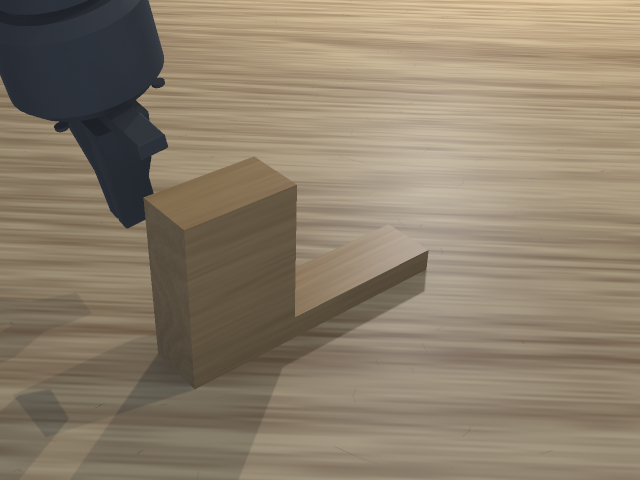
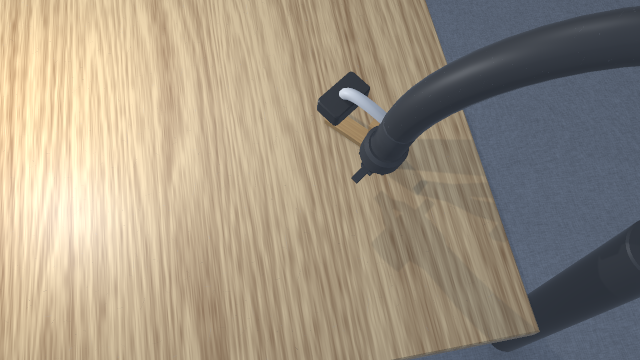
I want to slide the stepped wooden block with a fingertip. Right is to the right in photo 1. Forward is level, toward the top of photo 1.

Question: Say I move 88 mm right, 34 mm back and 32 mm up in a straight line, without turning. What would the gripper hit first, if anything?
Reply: The stepped wooden block
